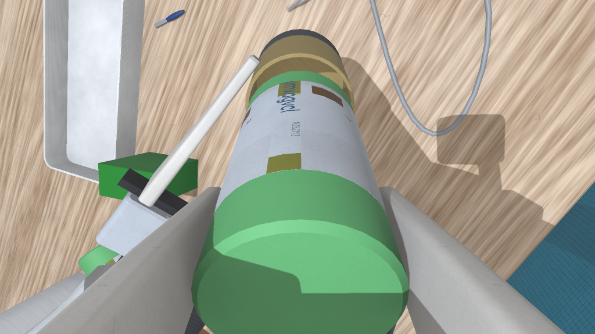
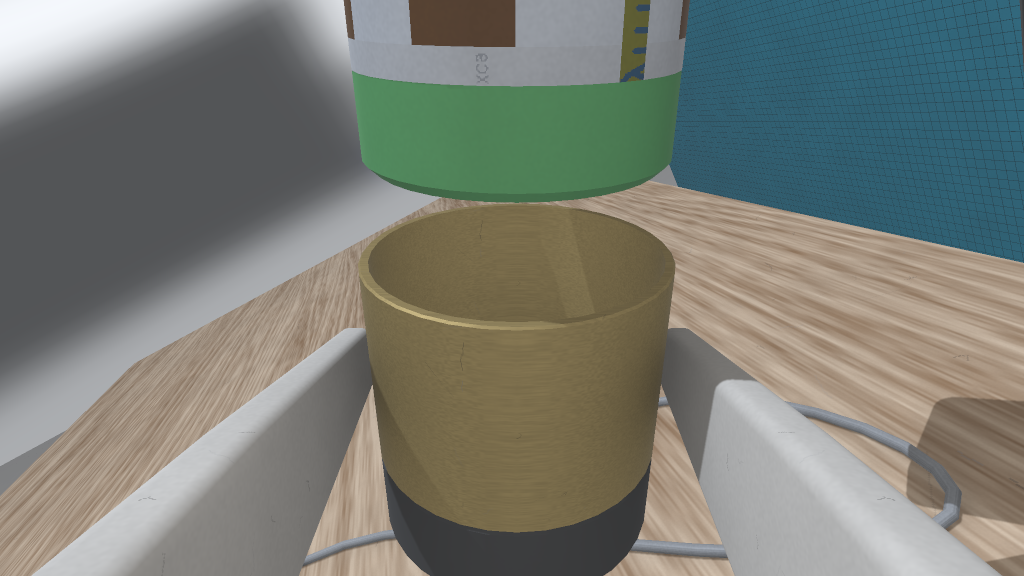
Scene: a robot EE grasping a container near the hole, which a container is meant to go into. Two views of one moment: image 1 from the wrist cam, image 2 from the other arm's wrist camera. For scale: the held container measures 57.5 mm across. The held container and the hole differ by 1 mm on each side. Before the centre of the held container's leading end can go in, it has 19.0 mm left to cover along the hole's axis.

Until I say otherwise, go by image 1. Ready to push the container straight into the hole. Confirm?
Yes. It's lined up and straight, so guide it straight in.

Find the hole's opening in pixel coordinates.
(299, 108)

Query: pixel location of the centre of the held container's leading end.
(299, 122)

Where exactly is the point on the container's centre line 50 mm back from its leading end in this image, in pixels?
(299, 173)

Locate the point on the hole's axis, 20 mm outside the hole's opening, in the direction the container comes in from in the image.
(299, 123)

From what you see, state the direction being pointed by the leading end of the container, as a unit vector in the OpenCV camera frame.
[0.00, -0.53, 0.85]

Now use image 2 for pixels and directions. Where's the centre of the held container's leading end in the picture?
(516, 159)

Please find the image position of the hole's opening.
(516, 251)

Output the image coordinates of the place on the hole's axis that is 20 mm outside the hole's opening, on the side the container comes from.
(516, 153)

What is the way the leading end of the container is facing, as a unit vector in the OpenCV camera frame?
[0.00, 0.90, 0.44]

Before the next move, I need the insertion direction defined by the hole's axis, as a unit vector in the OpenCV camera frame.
[0.00, 0.90, 0.44]

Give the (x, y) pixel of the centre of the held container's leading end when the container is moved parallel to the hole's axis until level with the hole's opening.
(516, 251)

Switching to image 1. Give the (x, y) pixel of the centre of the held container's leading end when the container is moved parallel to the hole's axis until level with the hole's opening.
(299, 108)
